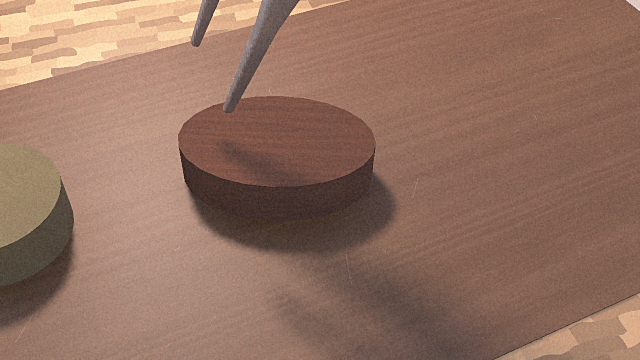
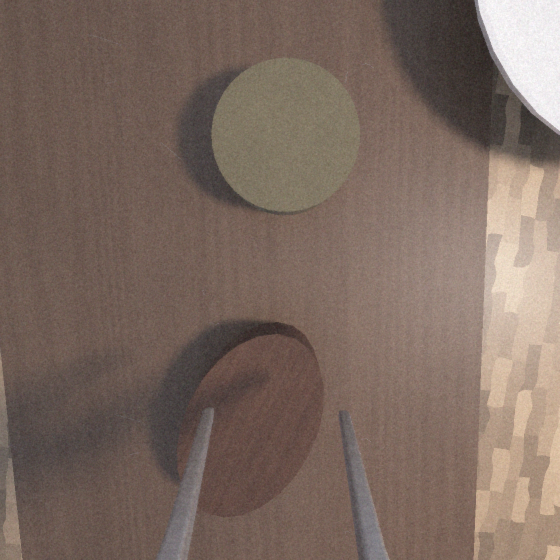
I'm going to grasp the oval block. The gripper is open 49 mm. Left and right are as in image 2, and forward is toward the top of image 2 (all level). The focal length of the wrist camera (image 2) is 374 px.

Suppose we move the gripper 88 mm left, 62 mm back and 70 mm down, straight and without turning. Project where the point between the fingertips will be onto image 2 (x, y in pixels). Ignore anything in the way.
[131, 457]

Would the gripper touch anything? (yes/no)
yes

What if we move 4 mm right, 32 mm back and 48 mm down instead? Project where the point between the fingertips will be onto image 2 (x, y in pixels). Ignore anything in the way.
[285, 428]
